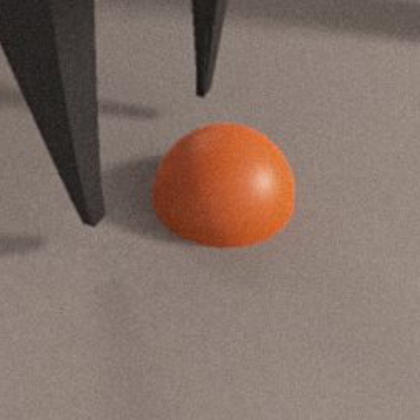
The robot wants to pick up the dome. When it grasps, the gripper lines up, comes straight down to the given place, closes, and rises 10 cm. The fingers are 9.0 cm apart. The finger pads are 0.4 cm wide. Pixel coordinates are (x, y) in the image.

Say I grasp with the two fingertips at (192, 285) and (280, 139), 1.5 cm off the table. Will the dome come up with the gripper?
No.
